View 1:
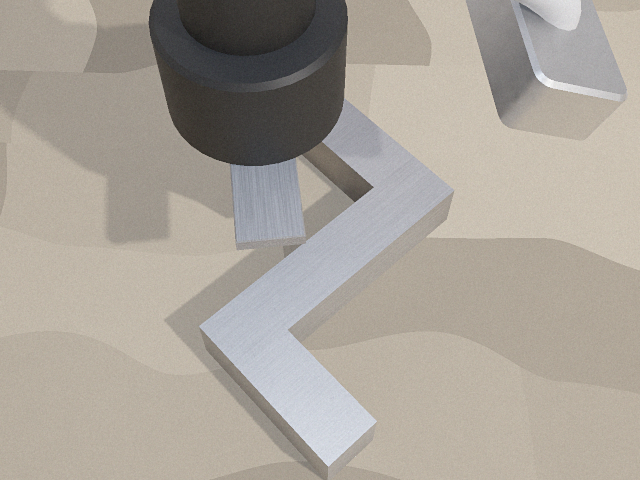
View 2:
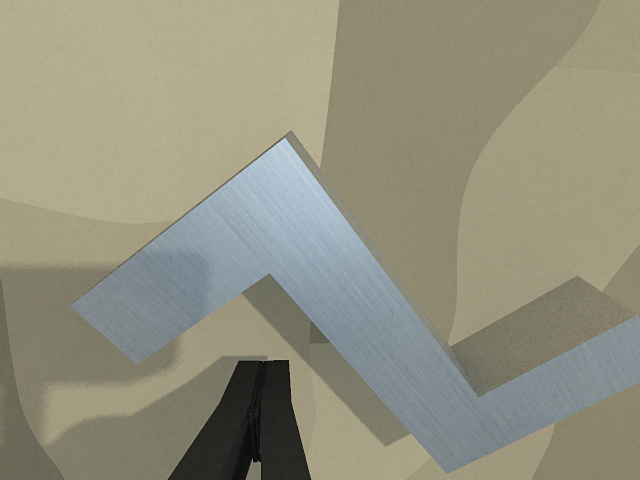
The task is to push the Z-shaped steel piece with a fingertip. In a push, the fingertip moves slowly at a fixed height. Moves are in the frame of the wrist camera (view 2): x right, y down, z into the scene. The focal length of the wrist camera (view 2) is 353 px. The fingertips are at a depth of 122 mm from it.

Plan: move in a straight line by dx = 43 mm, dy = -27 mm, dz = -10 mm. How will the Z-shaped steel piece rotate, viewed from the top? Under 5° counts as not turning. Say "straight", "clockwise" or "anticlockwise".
straight

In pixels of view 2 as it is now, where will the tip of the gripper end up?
(396, 311)
